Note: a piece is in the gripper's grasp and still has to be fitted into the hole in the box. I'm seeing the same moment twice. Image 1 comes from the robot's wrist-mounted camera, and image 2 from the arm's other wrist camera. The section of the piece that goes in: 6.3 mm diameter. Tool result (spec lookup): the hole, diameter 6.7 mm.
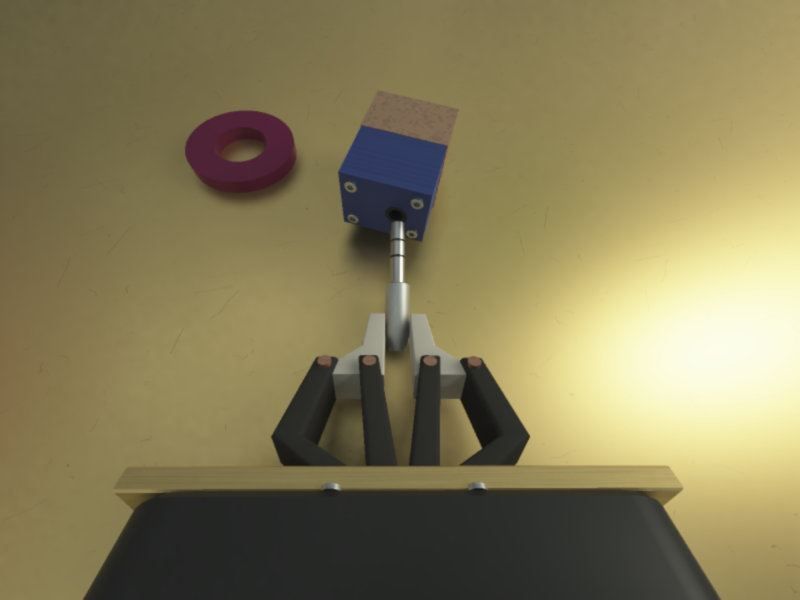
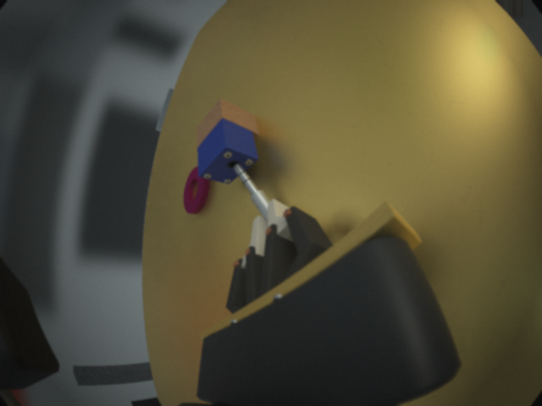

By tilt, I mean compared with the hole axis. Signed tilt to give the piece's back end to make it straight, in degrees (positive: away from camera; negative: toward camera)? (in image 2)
+2°
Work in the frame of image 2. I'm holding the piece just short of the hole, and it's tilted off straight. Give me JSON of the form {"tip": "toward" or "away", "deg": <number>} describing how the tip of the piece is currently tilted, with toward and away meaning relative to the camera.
{"tip": "away", "deg": 2}
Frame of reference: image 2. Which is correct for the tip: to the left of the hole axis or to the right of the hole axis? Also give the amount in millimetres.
2.2 mm right
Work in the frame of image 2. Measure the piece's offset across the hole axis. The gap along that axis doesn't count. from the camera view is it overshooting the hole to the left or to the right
to the right
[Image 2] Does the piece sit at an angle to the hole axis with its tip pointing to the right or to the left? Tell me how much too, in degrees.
21 degrees left
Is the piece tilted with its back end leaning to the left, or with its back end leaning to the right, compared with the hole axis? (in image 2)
Right
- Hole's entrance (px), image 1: (396,215)
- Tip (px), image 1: (397,222)
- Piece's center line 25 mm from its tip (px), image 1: (397,274)
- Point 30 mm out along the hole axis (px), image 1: (377,268)
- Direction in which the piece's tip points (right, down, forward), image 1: [0.01, -0.98, 0.20]
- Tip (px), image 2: (236,166)
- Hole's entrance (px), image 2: (233,164)
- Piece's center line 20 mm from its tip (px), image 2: (249,184)
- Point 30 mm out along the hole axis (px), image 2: (238,198)
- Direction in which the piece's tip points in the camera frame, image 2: [-0.55, -0.75, 0.36]
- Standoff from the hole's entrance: 2.5 mm
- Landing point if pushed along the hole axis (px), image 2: (236,163)
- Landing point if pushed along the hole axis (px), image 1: (399,218)
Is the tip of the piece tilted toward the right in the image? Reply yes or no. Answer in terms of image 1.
no
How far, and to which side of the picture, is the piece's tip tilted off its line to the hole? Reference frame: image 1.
18° to the left
